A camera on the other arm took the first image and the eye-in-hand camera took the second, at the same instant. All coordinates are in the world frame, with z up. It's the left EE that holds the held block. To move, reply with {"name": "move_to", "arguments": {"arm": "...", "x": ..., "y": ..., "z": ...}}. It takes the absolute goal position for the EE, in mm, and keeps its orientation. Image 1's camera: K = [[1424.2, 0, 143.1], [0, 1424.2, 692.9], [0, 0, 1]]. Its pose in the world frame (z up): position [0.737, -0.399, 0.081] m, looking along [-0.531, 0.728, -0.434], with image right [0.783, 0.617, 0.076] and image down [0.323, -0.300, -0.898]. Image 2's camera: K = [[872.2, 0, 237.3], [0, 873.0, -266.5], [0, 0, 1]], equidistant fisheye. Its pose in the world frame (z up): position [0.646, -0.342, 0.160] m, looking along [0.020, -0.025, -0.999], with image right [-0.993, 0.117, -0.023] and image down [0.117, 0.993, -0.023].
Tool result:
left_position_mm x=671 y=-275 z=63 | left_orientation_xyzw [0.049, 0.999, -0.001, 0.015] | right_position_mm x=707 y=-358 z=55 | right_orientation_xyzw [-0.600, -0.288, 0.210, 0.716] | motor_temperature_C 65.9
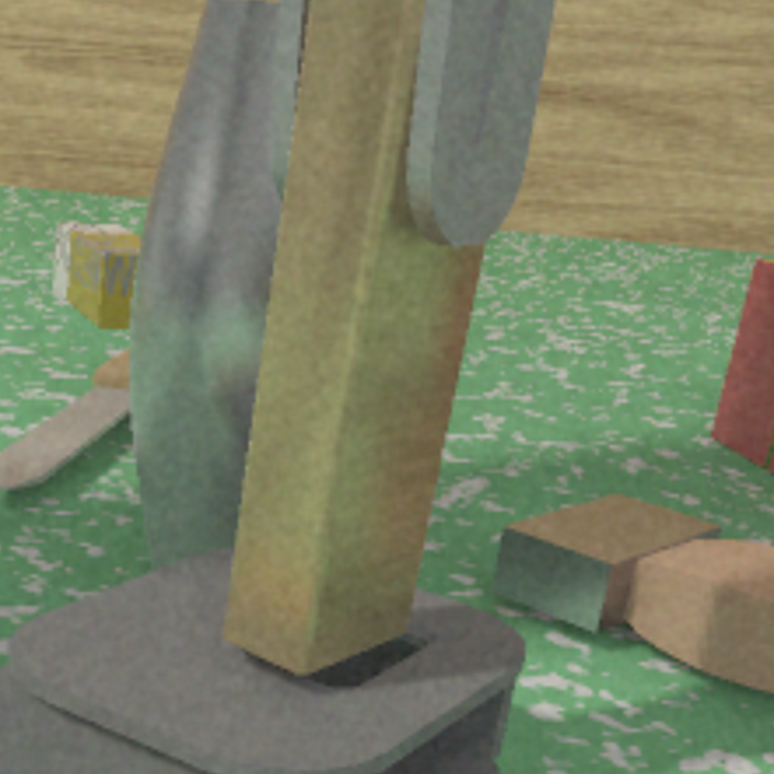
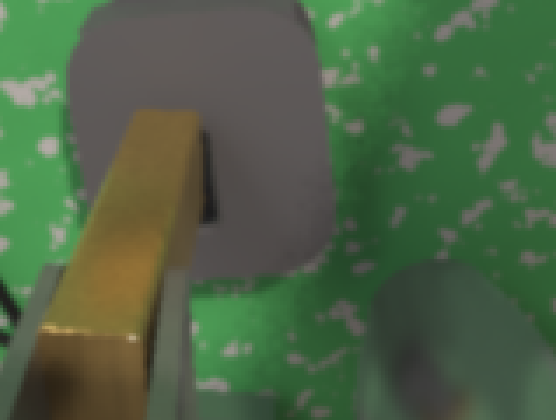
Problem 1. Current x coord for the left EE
671
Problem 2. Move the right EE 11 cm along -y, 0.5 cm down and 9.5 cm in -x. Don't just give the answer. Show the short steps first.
Now at x=707 y=-358 z=55
Move by x=-95 y=-110 z=-5
x: 707 - 95 = 612
y: -358 - 110 = -468
z: 55 - 5 = 50
So: {"name": "move_to", "arguments": {"arm": "right", "x": 612, "y": -468, "z": 50}}
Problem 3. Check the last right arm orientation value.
[-0.600, -0.288, 0.210, 0.716]
